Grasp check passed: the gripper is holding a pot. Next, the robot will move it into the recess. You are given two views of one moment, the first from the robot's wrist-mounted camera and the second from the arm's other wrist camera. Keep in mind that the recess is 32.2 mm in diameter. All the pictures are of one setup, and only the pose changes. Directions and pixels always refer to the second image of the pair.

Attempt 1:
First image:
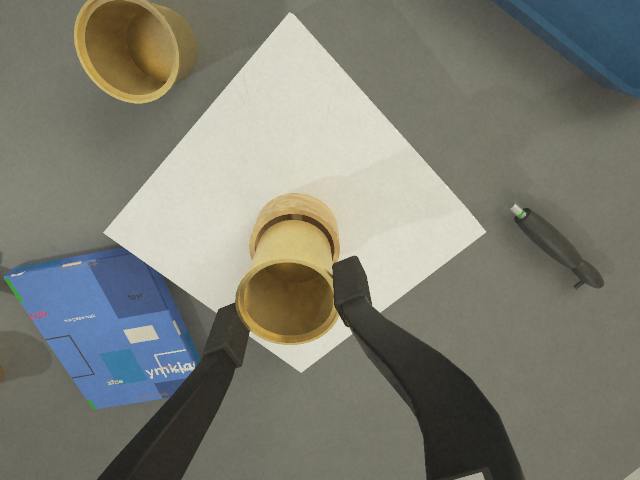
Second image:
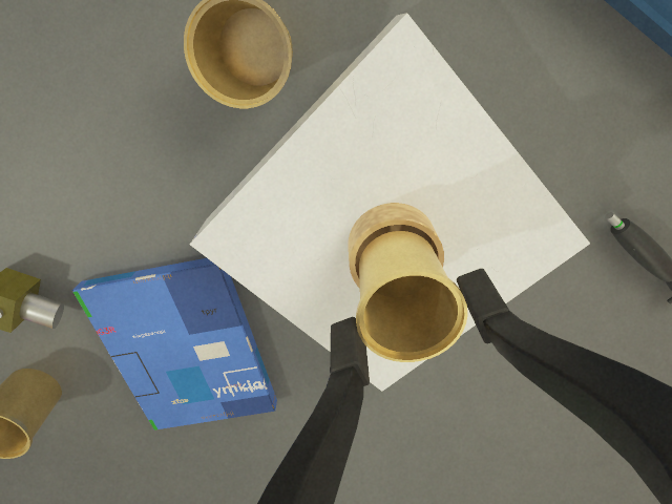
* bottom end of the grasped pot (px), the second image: (397, 265)

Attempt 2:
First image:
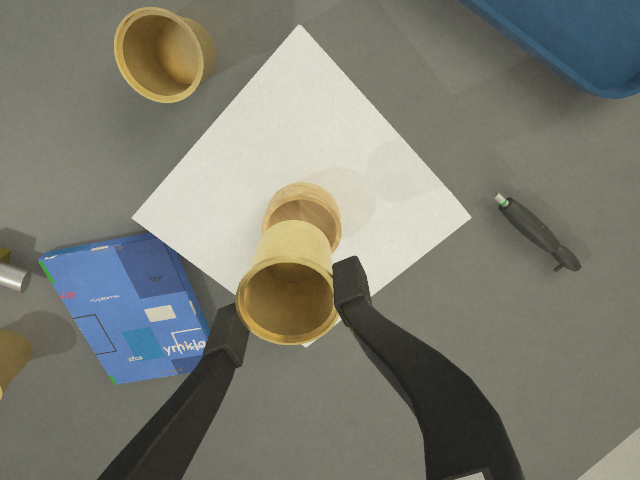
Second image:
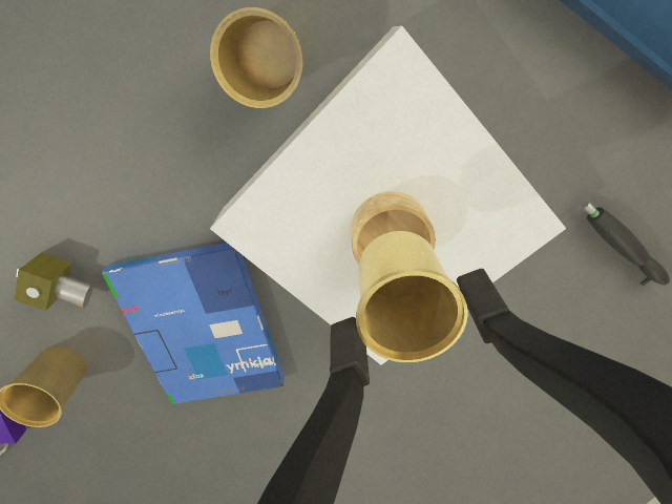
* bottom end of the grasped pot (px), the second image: (397, 266)

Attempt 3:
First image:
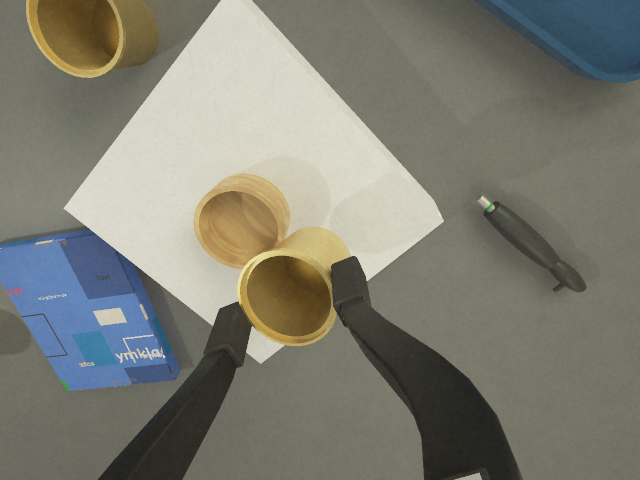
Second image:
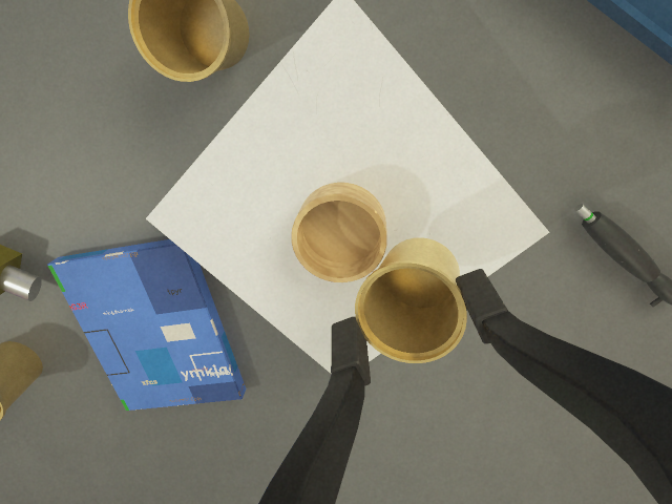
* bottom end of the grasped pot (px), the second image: (420, 274)

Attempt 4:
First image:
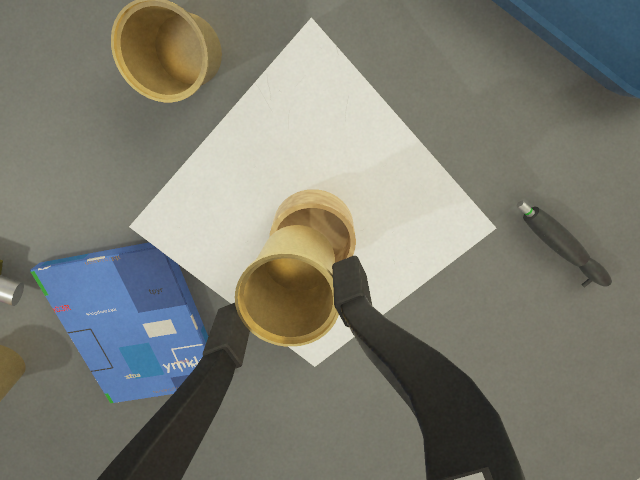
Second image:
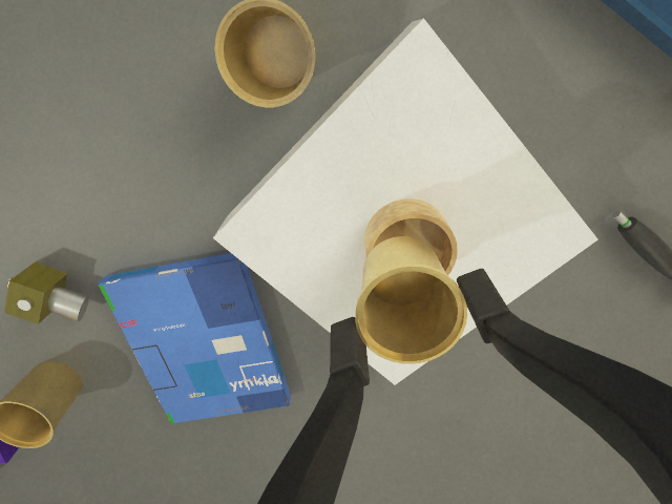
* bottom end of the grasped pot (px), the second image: (401, 272)
